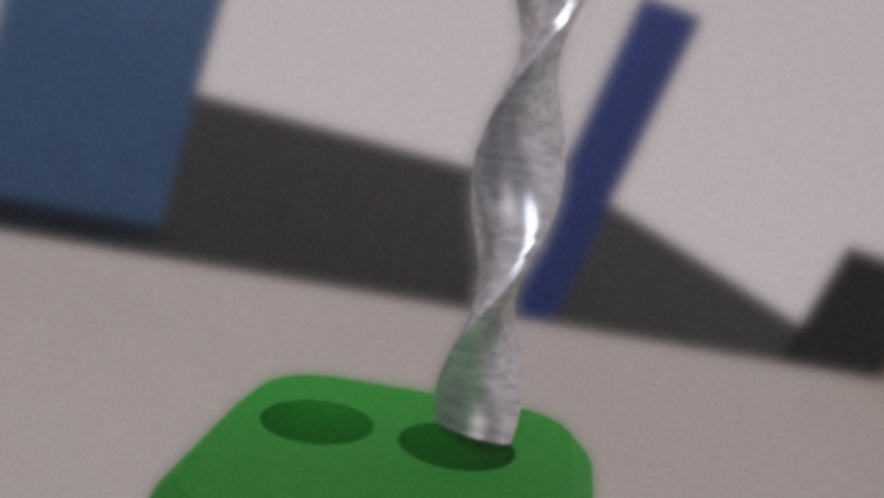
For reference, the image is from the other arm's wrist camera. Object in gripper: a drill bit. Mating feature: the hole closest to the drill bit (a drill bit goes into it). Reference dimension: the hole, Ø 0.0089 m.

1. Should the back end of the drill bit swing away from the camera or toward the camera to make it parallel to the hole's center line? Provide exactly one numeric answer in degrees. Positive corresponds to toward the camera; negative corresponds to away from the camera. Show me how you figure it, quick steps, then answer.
Leading end at x=471, y=430
20 mm back along its center line: x=518, y=171
If it were straight, that would be at x=509, y=171
The difference has a component of 2.0 px away from the camera
At about 1.55 px/mm, that's 2.0 / 1.55 = 1.3 mm
Its back end leans asin(1.3 / 20) = 4° that way, so its leading end points toward the camera
So: 4
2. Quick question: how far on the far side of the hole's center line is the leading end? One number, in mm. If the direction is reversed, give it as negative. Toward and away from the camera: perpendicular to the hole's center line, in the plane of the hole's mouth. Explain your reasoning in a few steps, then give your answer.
Leading end at x=471, y=430, hole at x=456, y=445
Gap along the axis ≈ 0.3 mm
Pushed straight in, it lands at x=471, y=433
Its miss has a component of 14.0 px away from the camera
Scale that way ≈ 4.99 px/mm
Offset = 14.0 / 4.99 = 2.8 mm
So: 2.8
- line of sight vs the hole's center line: 67°
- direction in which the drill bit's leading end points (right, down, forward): [-0.14, 0.95, 0.27]
